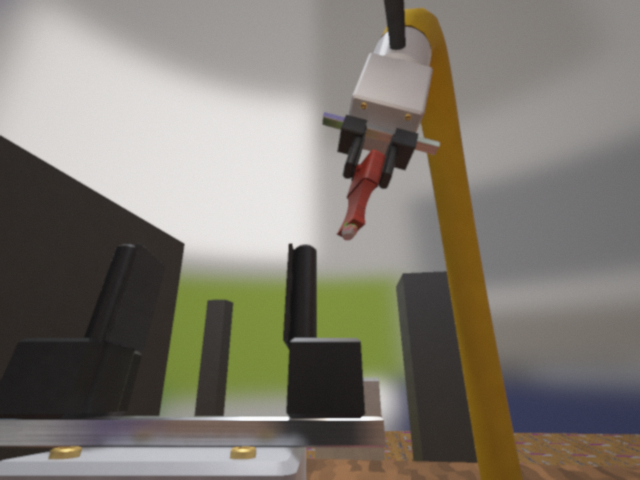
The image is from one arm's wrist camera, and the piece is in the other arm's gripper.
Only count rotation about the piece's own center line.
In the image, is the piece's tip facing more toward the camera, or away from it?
toward
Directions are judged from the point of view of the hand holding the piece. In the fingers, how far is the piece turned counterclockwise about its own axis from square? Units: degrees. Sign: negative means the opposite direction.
18
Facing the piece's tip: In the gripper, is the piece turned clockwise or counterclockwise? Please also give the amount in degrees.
18° clockwise
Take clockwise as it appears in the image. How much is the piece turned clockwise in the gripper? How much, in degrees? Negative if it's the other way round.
18
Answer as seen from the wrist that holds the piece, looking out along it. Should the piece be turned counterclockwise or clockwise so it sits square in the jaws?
clockwise
